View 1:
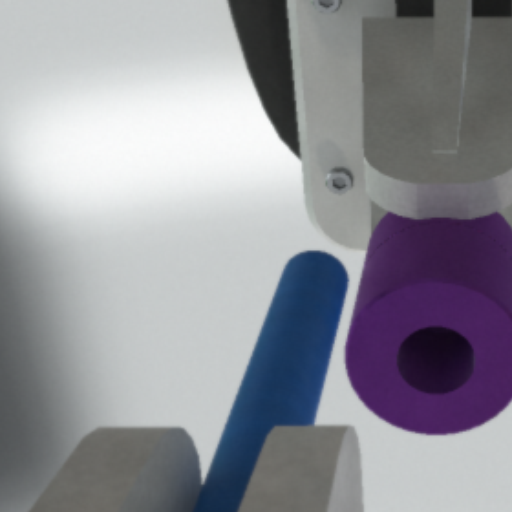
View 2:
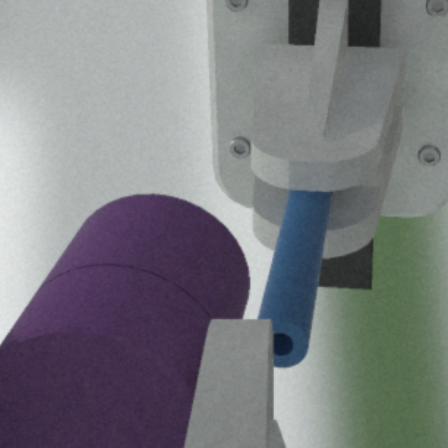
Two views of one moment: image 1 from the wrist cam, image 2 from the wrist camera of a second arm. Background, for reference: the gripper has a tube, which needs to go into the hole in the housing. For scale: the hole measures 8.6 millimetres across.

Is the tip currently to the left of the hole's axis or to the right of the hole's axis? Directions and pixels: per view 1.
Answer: left

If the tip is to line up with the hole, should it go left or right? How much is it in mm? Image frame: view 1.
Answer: right, 14 mm

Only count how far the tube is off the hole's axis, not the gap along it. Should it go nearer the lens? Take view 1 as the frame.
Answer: No

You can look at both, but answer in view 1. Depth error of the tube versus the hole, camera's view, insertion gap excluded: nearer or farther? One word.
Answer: nearer
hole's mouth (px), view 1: [436, 360]
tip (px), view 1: [315, 280]
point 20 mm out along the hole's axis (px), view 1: [426, 476]
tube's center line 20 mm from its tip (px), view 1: [281, 391]
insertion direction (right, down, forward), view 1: [-0.03, -0.37, 0.93]
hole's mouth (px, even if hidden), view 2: [160, 274]
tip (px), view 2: [280, 344]
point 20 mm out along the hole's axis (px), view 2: [198, 191]
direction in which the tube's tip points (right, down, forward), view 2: [-0.10, 0.35, -0.93]
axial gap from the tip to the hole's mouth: 5 mm
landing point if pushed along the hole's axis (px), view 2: [274, 370]
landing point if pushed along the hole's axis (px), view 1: [322, 258]
